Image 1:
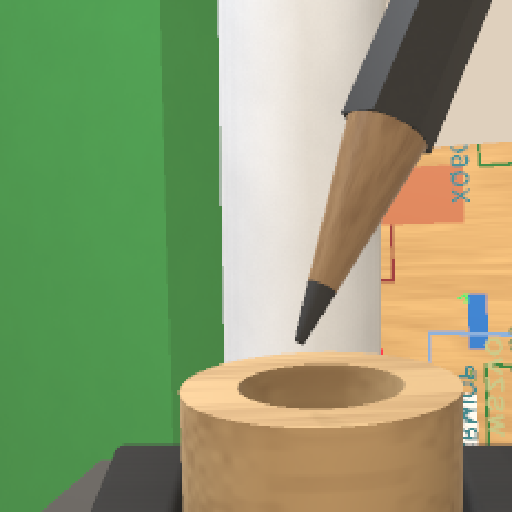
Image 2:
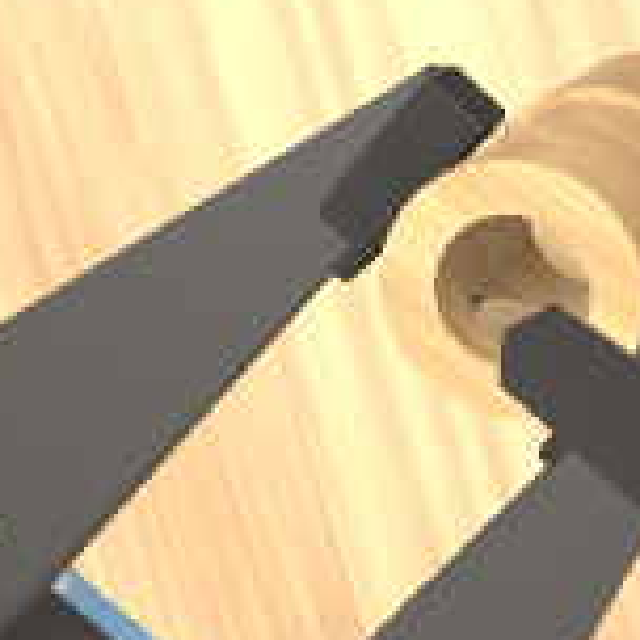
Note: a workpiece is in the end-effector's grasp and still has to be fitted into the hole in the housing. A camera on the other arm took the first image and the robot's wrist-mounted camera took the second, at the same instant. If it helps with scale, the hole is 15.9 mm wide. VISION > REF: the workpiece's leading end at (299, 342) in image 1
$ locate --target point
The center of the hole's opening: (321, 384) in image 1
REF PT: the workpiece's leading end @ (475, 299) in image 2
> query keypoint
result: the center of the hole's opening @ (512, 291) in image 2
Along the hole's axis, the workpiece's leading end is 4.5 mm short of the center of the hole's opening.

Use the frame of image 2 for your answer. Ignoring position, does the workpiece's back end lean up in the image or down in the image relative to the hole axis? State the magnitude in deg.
down, 0.1 deg
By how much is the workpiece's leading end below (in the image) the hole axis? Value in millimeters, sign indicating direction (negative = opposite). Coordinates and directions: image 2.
-0.4
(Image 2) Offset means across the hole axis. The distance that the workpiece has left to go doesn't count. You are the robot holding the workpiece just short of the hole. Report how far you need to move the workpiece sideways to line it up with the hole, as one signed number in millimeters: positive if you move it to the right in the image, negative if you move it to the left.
+2.4 mm
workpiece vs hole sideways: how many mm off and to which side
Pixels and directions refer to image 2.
2.4 mm, left
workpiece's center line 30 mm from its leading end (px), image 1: (411, 72)
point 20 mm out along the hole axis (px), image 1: (317, 175)
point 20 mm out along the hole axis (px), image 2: (448, 349)
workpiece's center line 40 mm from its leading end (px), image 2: (615, 409)
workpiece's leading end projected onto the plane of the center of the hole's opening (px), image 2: (488, 287)
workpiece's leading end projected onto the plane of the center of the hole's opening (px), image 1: (300, 389)
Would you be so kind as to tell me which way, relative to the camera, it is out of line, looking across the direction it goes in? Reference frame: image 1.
Toward the camera
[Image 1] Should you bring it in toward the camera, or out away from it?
Out away from it
